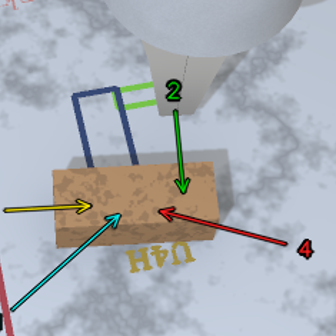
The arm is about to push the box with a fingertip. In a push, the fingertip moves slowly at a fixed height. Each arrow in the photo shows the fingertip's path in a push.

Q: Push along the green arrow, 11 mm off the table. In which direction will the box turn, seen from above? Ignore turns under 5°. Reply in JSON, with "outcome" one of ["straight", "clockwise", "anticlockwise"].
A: {"outcome": "clockwise"}
